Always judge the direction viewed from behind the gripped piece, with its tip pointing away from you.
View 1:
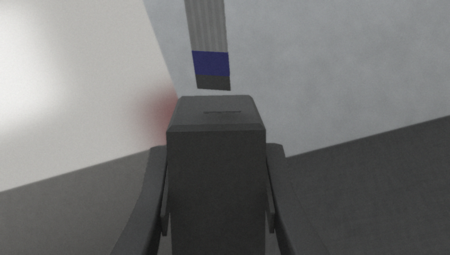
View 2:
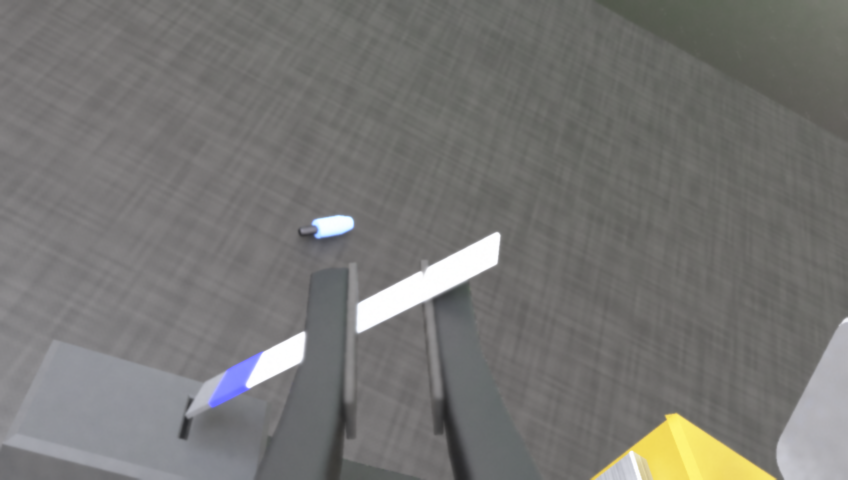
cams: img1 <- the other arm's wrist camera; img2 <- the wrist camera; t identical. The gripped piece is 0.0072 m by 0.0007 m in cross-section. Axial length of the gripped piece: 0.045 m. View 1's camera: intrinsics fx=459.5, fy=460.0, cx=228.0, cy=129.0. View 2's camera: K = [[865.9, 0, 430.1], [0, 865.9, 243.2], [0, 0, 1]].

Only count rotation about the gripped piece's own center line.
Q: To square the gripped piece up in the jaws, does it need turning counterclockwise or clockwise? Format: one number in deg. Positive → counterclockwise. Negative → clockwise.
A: 19
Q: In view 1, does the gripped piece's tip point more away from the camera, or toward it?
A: away
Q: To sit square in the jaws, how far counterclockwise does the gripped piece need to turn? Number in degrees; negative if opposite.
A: 19
